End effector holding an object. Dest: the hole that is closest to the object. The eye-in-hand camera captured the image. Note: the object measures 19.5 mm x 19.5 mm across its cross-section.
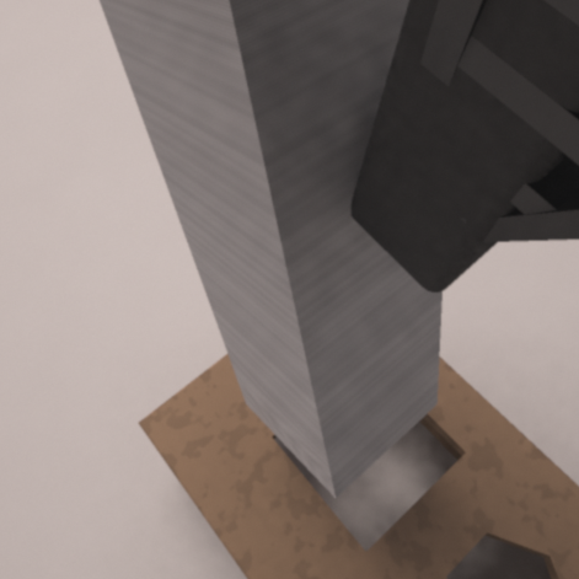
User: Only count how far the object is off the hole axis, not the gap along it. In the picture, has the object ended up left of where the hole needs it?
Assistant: Yes
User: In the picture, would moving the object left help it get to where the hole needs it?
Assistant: No
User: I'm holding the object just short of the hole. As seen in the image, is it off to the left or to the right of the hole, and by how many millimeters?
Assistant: To the left, 5 mm
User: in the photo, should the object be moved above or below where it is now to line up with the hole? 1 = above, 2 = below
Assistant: 2
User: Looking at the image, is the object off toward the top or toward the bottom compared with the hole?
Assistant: It's off toward the top of the image.
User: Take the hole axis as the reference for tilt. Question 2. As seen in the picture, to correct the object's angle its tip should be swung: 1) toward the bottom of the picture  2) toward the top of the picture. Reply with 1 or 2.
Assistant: 2
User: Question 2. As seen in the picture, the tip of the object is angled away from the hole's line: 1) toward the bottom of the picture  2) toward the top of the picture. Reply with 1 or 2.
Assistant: 1
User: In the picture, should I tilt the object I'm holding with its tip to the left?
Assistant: Yes
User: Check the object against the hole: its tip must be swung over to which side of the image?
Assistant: Left
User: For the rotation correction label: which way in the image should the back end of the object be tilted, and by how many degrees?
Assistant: Right, 6.5°
